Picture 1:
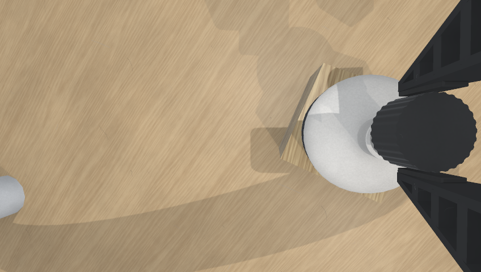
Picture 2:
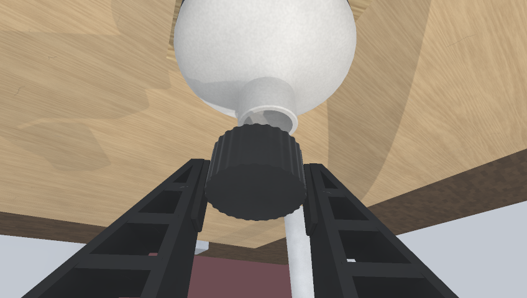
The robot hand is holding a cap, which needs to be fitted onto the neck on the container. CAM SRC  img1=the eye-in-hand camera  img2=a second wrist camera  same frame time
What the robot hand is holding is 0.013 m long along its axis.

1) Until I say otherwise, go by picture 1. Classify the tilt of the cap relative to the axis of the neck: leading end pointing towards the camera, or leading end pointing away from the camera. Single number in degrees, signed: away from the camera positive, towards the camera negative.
-11.7
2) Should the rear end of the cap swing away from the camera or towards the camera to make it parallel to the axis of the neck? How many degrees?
11.7° towards
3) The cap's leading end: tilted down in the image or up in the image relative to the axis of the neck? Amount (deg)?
4.2° down
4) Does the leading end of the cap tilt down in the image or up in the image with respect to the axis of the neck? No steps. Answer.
Down
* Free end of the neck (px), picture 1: (390, 139)
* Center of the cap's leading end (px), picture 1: (404, 132)
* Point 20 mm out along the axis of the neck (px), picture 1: (418, 143)
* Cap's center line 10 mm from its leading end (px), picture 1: (427, 132)
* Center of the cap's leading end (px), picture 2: (257, 157)
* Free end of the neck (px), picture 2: (267, 126)
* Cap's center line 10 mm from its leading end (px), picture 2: (256, 186)
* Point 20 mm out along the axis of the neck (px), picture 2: (270, 186)
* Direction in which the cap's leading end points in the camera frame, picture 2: [0.01, -0.71, 0.70]
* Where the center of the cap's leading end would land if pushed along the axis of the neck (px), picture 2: (257, 126)
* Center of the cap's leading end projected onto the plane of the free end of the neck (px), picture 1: (390, 131)
